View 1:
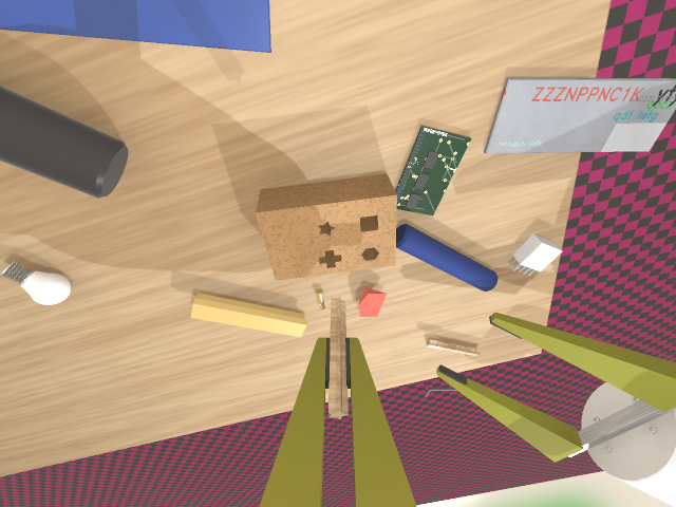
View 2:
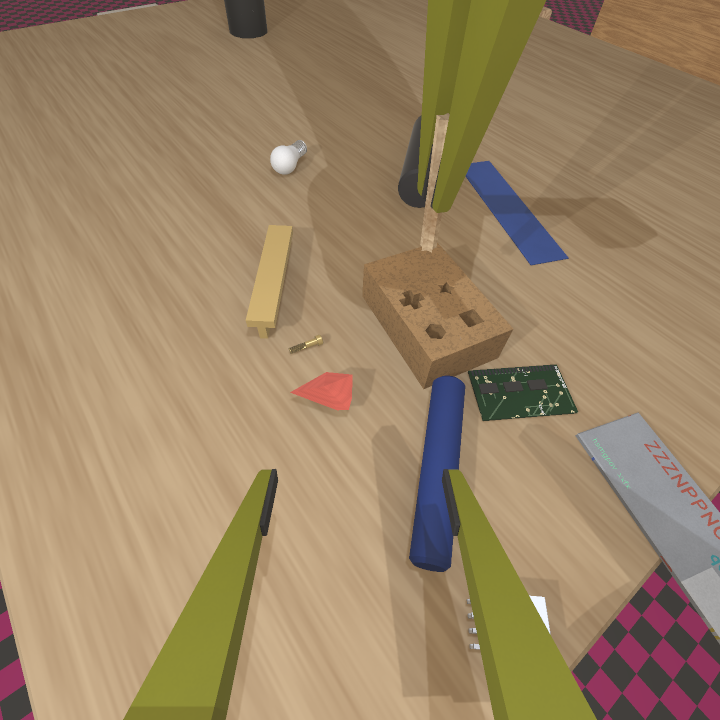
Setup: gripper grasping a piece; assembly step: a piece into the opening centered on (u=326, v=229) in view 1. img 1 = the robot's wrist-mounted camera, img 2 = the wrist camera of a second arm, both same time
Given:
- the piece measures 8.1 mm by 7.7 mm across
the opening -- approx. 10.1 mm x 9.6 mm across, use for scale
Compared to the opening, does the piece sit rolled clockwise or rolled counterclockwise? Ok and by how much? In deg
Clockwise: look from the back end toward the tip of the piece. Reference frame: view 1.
Clockwise, 5 degrees
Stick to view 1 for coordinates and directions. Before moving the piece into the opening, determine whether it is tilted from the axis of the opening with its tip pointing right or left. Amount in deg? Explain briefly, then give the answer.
Tip at (337, 301)
50 mm back along its center line: (337, 393)
If it were straight, that would be at (347, 392)
The difference has a component of 10.2 px left
At about 2.46 px/mm, that's 10.2 / 2.46 = 4.1 mm
Its back end leans asin(4.1 / 50) = 5° that way, so its tip points right
=> Right, 5 degrees
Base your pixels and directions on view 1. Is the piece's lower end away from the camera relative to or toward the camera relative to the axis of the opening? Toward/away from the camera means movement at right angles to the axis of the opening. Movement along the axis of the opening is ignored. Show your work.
View 1: tip at (337, 301), opening at (326, 229)
View 2: tip at (427, 247), opening at (446, 287)
Let g be the gap along the axis, d the offset away from view 1's camera, and s the offset to the right in view 1
s ≈ 2.2 mm
In view 1 it looks 38.1 mm out along the axis: 0.57 g + 0.82 d - 0.01 s = 38.1
In view 2 it looks 16.4 mm out along the axis: 0.73 g - 0.46 d - 0.51 s = 16.4
Solving: g = 37.1 mm, d = 20.7 mm
=> Away
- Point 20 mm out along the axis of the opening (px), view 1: (328, 250)
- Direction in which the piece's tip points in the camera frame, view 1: [0.00, -0.63, 0.77]
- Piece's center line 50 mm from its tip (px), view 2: (443, 141)
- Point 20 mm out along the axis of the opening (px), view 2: (454, 261)
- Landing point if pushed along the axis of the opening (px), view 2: (416, 300)
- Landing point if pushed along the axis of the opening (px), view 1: (332, 256)
